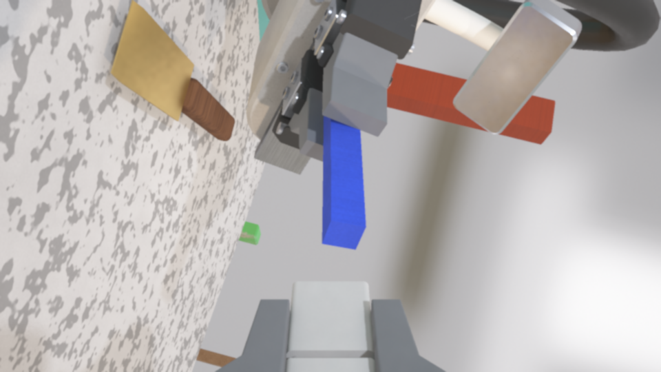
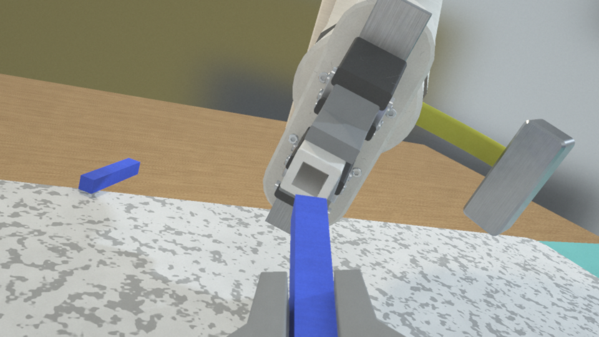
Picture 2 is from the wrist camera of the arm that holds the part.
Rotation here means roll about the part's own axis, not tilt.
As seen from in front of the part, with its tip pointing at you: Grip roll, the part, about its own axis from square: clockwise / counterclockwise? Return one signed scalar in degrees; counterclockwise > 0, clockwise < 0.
11

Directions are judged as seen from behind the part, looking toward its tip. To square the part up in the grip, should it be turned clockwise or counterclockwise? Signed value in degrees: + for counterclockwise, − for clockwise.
11

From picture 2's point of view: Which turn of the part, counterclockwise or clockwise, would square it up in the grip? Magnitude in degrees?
Counterclockwise, 11°

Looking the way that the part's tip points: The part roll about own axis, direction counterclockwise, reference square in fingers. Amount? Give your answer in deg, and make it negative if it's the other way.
-11
